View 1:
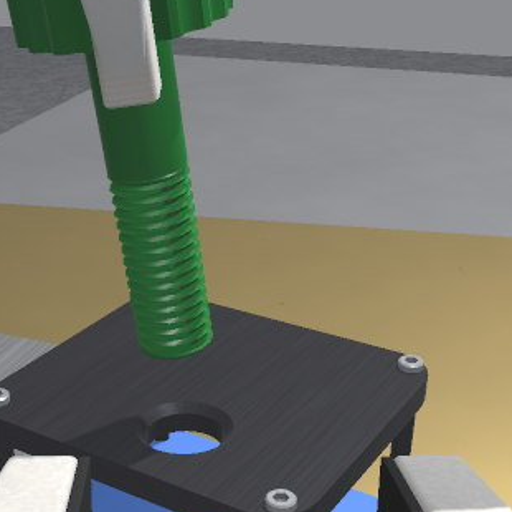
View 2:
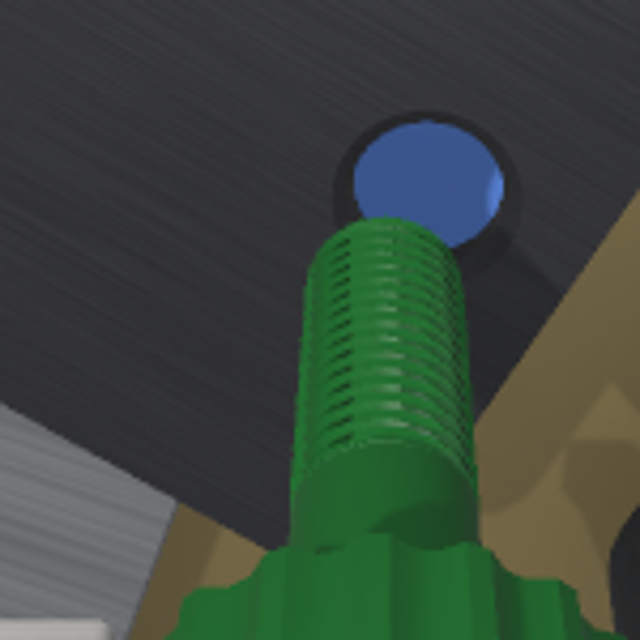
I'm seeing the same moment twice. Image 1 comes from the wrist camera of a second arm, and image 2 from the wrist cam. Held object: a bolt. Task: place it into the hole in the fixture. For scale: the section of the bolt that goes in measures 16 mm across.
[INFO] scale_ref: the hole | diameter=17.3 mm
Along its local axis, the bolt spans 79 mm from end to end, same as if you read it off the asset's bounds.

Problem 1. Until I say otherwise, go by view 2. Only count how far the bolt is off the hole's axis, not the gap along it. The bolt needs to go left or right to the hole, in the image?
Right
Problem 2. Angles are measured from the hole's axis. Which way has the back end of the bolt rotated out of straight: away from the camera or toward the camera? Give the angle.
Away from the camera, 7°
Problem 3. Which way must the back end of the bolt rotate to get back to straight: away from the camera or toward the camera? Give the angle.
Toward the camera, 7°
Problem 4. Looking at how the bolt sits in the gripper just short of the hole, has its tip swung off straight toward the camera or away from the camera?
Its tip has swung 7° toward the camera.
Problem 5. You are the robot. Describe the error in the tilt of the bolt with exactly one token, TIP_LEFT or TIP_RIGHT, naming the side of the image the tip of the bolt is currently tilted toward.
TIP_LEFT
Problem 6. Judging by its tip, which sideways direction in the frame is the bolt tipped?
Left
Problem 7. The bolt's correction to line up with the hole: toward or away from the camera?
Toward
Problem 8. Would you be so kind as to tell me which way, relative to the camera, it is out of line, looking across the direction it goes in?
Away from the camera
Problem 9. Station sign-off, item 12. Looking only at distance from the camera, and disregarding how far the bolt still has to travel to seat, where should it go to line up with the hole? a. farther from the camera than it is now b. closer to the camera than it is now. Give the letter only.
b
